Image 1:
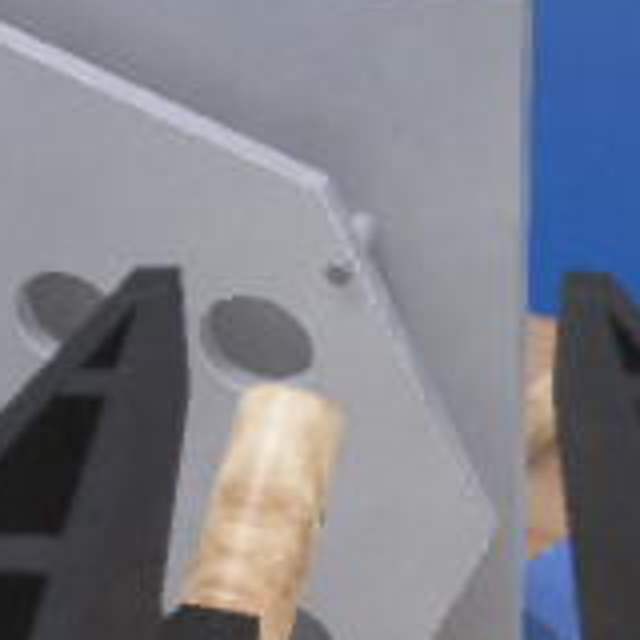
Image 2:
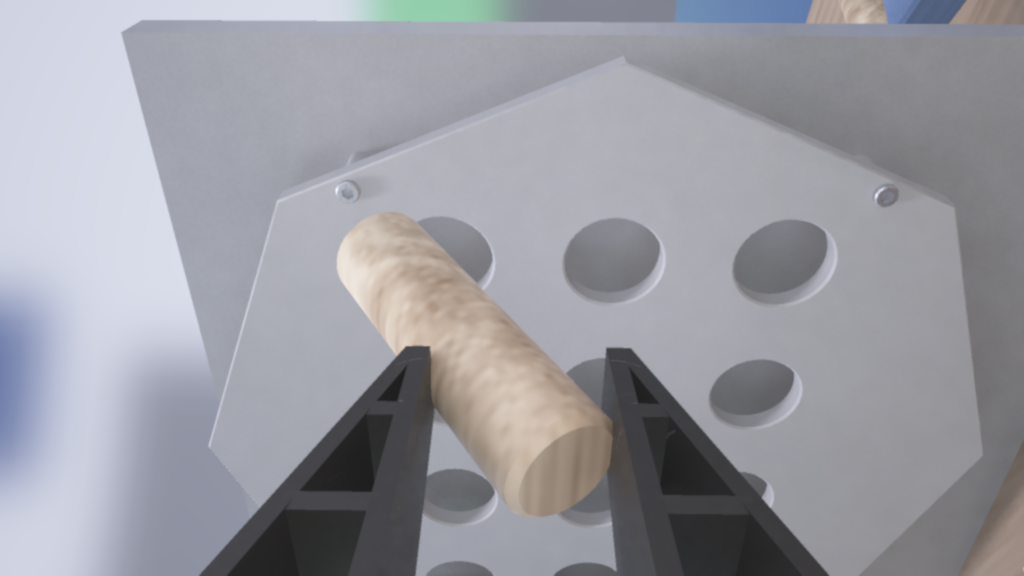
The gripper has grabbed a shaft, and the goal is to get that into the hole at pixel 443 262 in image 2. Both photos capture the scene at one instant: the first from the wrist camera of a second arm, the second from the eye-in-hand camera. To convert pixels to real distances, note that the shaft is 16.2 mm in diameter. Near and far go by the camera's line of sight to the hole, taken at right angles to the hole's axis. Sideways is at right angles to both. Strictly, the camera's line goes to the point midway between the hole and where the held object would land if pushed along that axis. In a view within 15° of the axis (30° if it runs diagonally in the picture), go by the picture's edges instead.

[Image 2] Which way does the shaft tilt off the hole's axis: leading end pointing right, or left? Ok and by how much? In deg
31° left
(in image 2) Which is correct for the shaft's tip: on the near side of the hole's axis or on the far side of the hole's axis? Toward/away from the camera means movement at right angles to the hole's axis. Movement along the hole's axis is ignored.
Near side
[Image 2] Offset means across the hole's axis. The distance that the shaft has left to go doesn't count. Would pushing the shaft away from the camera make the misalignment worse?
No
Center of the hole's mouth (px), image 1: (255, 347)
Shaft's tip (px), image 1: (295, 402)
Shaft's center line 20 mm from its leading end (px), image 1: (259, 531)
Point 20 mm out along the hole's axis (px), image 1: (212, 421)
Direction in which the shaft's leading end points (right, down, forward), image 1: [0.25, -0.86, 0.45]
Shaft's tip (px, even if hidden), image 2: (379, 251)
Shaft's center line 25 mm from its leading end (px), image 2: (446, 329)
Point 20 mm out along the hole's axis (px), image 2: (434, 317)
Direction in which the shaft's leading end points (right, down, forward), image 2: [-0.51, -0.49, 0.70]
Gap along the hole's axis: 22.4 mm
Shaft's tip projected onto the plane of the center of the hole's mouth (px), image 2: (397, 194)
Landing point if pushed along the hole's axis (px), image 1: (338, 317)
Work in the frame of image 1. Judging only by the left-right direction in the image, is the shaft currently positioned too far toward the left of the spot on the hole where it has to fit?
No
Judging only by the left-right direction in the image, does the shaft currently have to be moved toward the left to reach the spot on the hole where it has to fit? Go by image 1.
Yes
